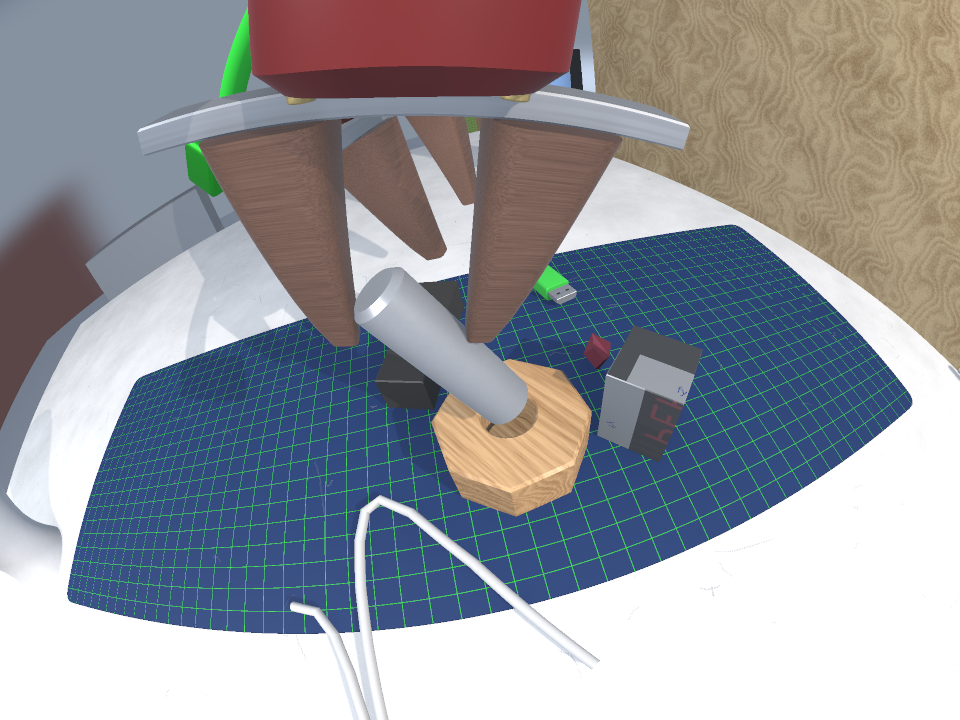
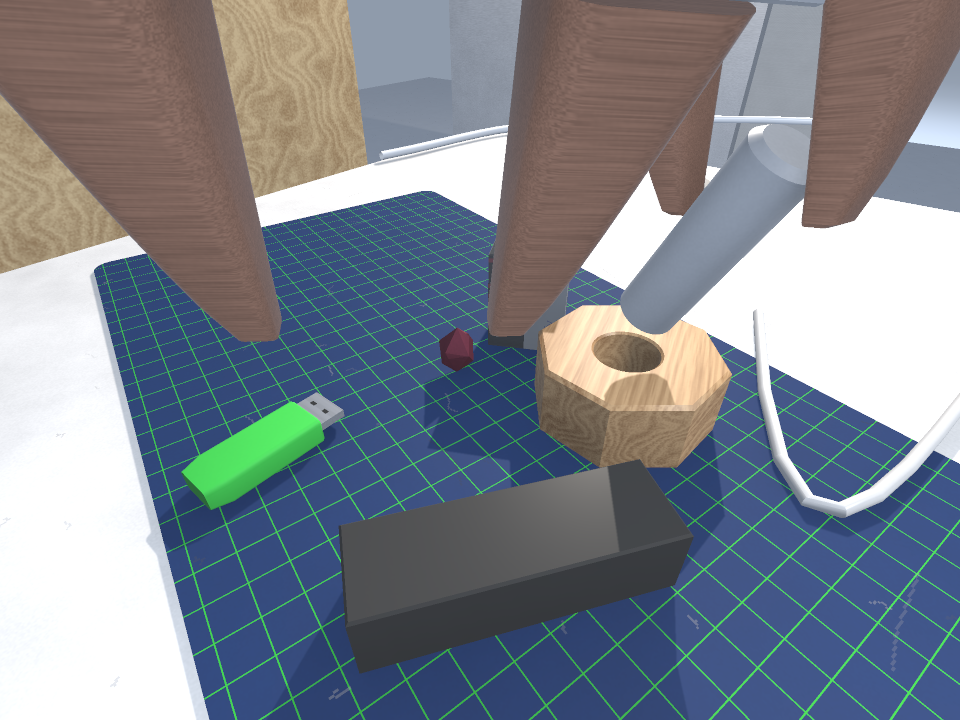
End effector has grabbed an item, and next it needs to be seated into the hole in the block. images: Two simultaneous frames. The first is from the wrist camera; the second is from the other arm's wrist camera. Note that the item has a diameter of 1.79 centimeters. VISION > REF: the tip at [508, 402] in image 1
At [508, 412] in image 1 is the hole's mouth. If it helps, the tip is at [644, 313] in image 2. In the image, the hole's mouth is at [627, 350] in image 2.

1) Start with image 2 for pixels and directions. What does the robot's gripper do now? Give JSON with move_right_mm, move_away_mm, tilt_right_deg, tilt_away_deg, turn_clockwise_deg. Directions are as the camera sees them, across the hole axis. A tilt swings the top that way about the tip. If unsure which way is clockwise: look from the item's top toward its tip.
{"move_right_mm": -2.6, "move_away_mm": -4.0, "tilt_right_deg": -21, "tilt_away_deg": 18, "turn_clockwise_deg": 0}
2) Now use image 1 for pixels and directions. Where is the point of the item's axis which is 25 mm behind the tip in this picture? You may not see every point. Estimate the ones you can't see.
[462, 365]
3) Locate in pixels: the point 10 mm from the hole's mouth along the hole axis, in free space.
[505, 396]
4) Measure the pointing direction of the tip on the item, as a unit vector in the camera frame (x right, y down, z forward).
[0.59, 0.52, 0.62]
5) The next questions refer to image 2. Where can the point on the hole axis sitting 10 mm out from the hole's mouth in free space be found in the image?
[632, 324]
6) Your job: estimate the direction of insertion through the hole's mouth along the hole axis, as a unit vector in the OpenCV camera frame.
[0.00, 0.81, 0.59]
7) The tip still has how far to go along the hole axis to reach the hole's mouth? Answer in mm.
12.1 mm
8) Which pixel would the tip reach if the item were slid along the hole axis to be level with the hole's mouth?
[637, 345]
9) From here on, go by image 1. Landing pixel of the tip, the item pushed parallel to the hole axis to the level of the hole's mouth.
[511, 422]
